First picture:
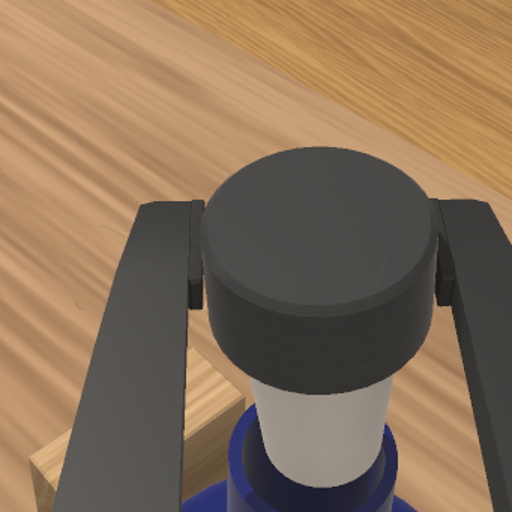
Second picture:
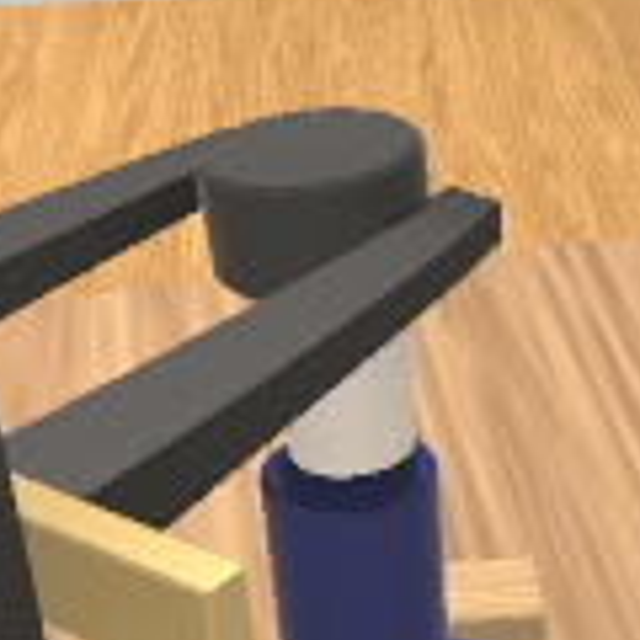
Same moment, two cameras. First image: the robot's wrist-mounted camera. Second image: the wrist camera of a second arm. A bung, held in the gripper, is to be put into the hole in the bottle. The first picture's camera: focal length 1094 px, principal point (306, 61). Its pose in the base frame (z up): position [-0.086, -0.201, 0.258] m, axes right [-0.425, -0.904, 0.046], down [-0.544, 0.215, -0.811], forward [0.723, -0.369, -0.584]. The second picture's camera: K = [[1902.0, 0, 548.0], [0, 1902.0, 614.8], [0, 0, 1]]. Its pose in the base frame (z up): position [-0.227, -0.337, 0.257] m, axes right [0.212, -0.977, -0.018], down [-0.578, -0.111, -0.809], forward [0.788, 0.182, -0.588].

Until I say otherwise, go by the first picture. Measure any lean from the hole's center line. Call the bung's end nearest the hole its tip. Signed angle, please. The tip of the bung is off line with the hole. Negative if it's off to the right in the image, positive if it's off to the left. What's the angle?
-3.7°

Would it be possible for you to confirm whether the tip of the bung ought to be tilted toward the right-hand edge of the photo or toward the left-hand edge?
It ought to be tilted toward the left-hand edge.

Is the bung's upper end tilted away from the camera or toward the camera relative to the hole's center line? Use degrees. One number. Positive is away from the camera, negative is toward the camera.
-0.7

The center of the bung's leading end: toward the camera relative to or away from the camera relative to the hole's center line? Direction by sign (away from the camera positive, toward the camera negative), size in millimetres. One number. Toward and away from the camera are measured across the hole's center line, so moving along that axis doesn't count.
0.3

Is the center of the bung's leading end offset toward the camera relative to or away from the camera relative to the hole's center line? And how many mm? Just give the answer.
away, 0.3 mm
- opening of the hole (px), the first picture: (313, 453)
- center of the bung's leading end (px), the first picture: (322, 434)
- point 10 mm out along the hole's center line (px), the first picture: (316, 414)
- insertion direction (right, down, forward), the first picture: [-0.05, 0.81, 0.58]
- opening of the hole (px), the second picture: (348, 471)
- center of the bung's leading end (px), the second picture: (353, 445)
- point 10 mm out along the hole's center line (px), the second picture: (343, 413)
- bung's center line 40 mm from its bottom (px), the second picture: (315, 190)
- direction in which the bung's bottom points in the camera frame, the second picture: [0.07, 0.83, 0.56]
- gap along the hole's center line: 4.9 mm
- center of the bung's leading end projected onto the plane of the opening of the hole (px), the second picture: (355, 473)
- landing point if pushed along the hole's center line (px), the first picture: (321, 452)

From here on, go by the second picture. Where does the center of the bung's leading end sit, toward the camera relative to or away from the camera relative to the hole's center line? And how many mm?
toward, 0.7 mm

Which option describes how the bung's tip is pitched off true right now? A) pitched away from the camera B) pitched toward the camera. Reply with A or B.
B

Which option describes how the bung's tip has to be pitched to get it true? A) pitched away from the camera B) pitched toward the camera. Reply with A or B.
A
